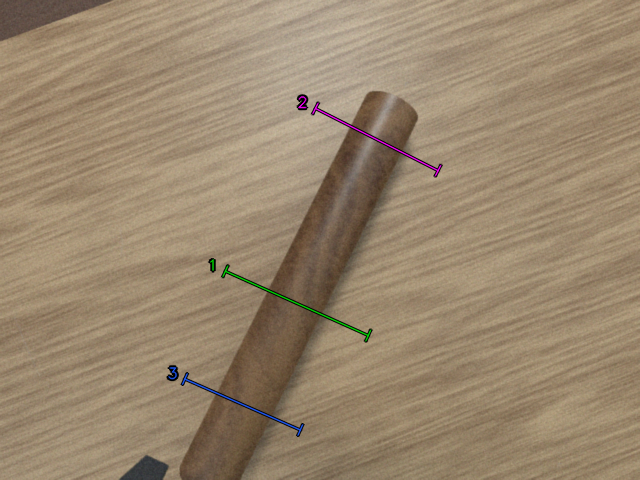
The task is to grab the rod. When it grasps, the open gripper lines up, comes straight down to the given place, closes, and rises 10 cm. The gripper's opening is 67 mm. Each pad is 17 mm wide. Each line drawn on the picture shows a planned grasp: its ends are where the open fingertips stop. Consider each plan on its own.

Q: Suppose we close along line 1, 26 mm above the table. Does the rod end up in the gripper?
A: No

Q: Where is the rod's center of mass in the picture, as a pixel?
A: [302, 287]

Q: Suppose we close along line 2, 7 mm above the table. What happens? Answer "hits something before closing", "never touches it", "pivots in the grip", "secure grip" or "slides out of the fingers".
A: secure grip
